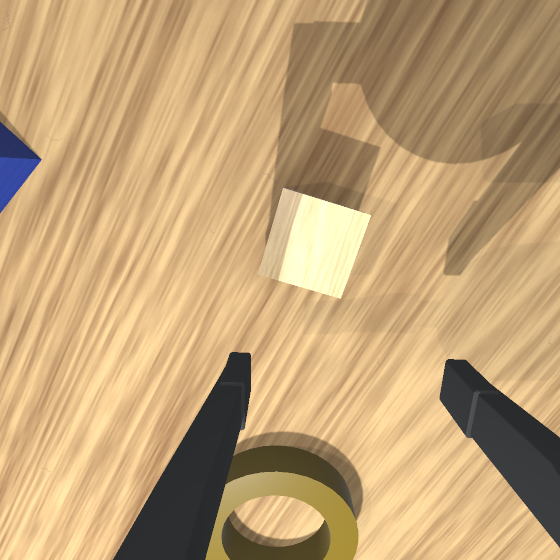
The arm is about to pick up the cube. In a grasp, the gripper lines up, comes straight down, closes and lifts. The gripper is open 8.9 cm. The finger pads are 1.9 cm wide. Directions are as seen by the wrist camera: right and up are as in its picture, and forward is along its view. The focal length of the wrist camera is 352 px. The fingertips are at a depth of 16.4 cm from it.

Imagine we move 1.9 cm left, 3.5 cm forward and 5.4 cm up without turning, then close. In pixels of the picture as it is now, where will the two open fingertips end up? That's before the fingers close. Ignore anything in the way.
(222, 261) and (379, 266)

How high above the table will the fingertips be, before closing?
1.8 cm

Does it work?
Yes.

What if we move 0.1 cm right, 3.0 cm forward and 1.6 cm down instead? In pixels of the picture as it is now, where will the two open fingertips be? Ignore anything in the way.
(257, 387) and (419, 392)

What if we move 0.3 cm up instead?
(251, 368) and (441, 374)

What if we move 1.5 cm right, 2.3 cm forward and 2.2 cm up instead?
(283, 321) and (451, 326)

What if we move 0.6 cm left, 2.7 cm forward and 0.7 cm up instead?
(243, 346) and (407, 352)

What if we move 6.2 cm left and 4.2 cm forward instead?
(151, 354) and (303, 359)

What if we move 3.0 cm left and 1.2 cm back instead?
(179, 380) and (384, 387)
